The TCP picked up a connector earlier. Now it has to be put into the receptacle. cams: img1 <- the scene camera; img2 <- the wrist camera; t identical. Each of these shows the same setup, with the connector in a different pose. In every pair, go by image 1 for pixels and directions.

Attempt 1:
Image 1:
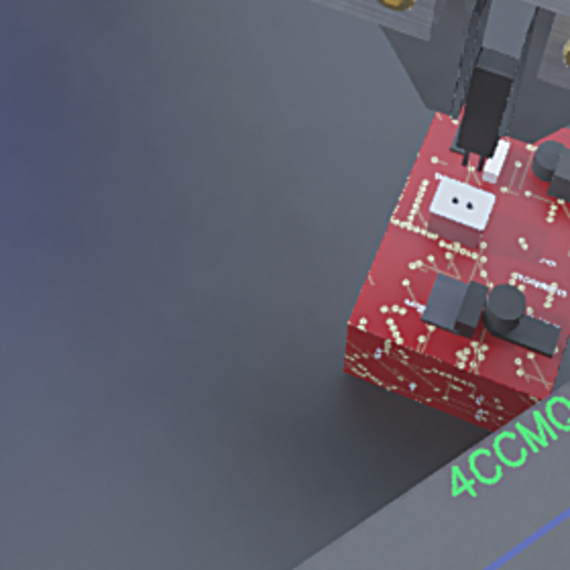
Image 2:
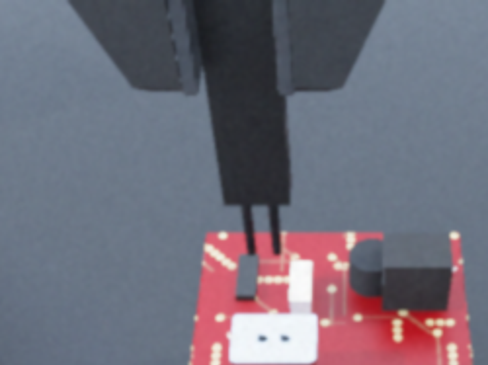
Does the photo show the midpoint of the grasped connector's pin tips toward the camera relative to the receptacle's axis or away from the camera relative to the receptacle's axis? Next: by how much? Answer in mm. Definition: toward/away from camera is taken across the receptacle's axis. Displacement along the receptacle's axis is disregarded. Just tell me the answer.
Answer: 0.0 mm
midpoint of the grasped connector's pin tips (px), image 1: [471, 167]

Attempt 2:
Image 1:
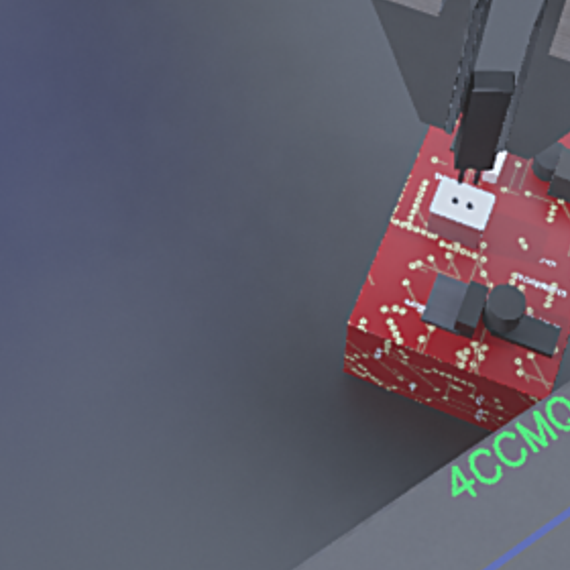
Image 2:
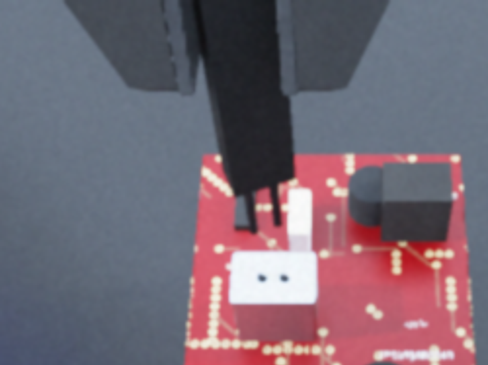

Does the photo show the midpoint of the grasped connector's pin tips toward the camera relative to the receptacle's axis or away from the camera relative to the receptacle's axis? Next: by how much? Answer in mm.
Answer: toward, 1.6 mm
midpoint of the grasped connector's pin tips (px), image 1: [467, 182]

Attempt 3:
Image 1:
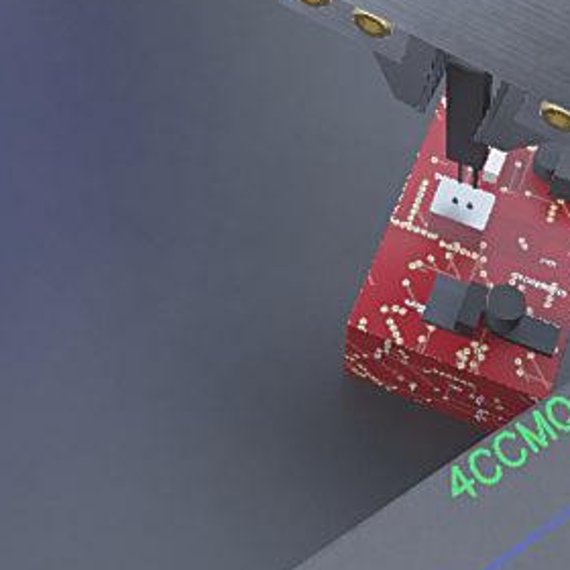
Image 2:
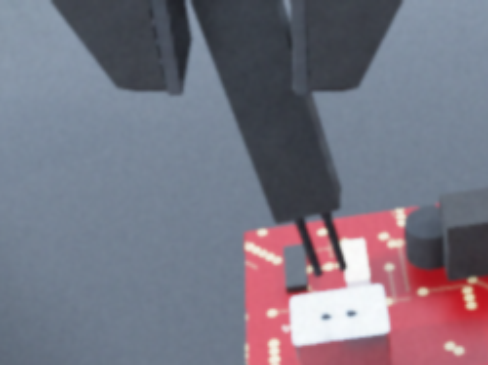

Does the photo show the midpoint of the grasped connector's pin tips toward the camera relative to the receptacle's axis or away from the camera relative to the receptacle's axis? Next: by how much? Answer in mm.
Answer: away, 1.2 mm
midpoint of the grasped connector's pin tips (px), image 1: [467, 184]

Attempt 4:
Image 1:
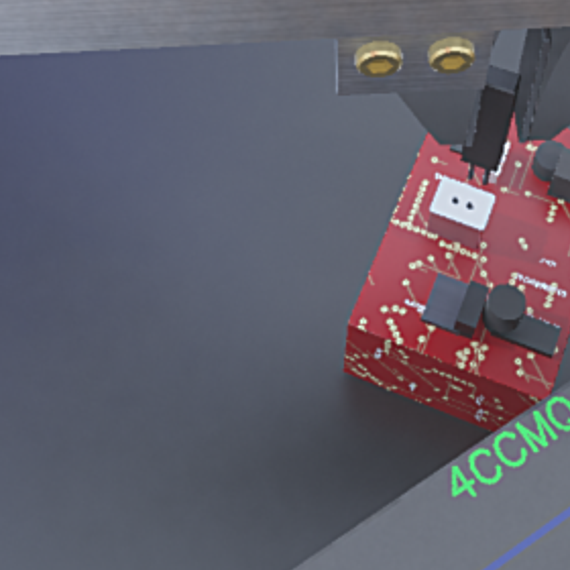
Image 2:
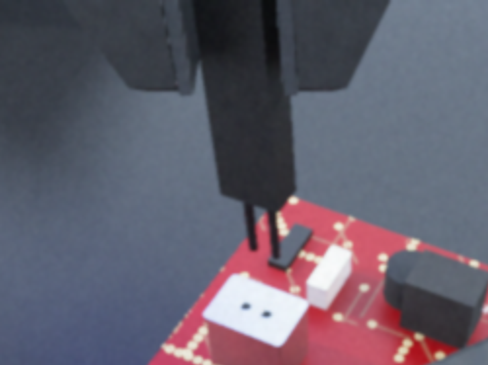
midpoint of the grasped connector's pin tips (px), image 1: [477, 180]

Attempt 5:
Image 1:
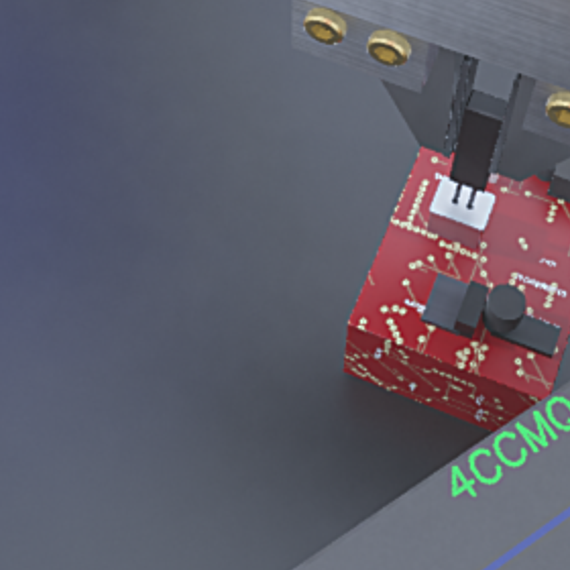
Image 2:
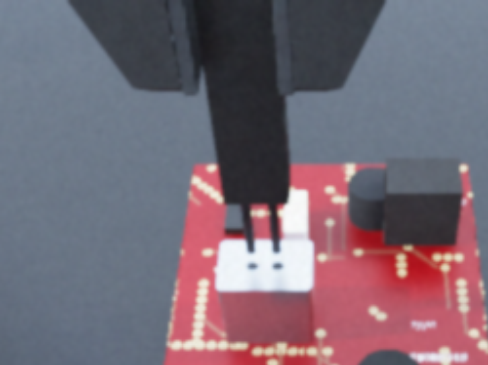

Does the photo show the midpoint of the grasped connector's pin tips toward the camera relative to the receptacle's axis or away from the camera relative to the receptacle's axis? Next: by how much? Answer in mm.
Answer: 0.0 mm
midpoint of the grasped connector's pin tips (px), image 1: [464, 198]

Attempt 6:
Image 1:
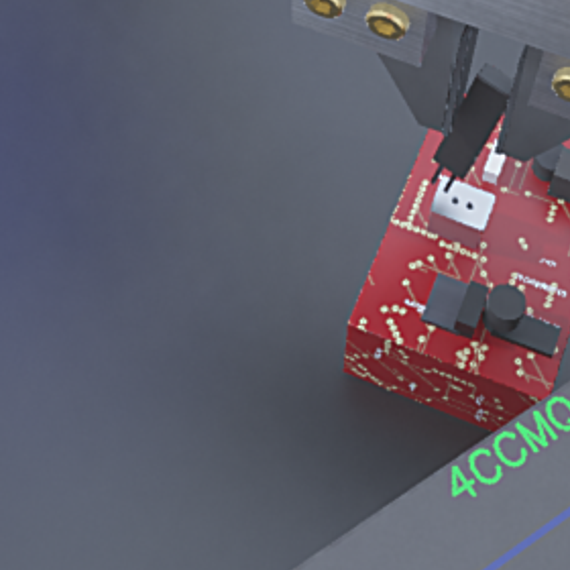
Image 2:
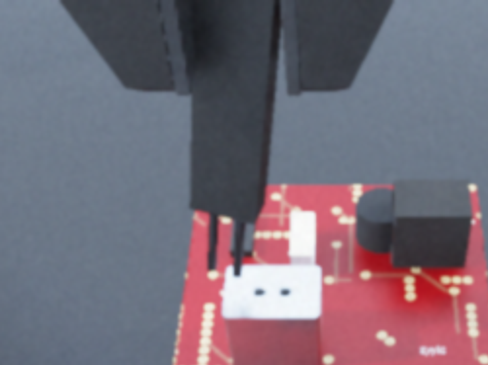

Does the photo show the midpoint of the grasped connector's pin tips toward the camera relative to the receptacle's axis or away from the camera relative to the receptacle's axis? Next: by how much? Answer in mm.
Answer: away, 0.7 mm
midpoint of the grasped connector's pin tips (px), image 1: [439, 186]
